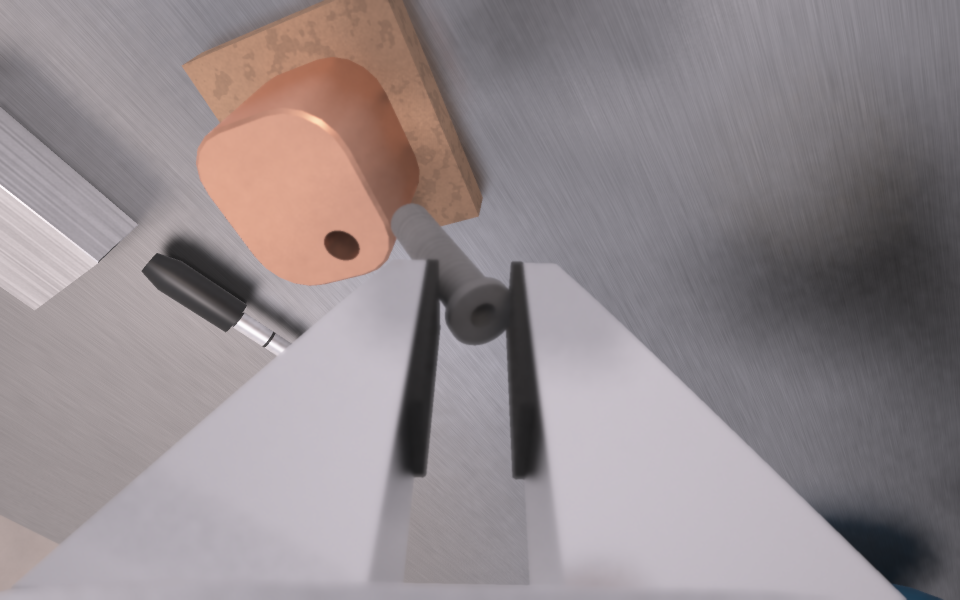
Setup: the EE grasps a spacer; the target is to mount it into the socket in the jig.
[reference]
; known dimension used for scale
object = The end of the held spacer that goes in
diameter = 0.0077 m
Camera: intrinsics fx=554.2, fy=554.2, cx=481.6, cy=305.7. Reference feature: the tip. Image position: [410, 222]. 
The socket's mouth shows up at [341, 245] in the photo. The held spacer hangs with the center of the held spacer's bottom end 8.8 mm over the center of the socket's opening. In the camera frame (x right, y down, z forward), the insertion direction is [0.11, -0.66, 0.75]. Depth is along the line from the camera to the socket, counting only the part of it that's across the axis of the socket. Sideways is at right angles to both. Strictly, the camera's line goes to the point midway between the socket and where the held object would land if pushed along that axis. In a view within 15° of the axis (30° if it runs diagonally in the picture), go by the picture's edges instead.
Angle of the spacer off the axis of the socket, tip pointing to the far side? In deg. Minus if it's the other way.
21
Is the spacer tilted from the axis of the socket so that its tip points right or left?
Left
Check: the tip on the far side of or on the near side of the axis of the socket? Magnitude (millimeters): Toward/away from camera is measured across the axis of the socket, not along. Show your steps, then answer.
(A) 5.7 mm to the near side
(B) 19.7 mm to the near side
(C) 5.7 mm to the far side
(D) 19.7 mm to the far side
Tip at [410, 222], socket at [341, 245]
Gap along the axis ≈ 8.8 mm
Pushed straight in, it lands at [419, 199]
Its miss has a component of 75.0 px to the near side
Scale that way ≈ 3.8 px/mm
Offset = 75.0 / 3.8 = 19.7 mm
=> B
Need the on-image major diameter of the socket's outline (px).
38 px
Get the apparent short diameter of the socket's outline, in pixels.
28 px
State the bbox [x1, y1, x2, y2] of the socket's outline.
[324, 230, 359, 260]
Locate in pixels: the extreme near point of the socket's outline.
[347, 232]
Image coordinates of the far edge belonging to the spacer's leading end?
[404, 240]
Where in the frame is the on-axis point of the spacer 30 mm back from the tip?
[472, 301]
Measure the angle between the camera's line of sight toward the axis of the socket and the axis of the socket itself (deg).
40°
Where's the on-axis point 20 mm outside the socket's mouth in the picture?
[311, 305]
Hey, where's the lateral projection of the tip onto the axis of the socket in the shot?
[329, 269]
